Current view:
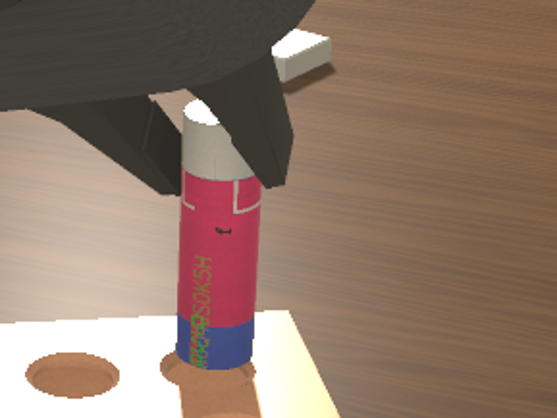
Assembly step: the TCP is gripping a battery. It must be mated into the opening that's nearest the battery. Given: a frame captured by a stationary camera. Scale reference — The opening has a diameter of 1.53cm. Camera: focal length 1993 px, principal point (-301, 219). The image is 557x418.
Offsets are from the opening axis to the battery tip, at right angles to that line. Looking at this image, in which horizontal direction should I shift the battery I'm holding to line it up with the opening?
To the left.
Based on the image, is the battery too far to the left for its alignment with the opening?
No
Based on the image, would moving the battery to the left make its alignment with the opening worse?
No
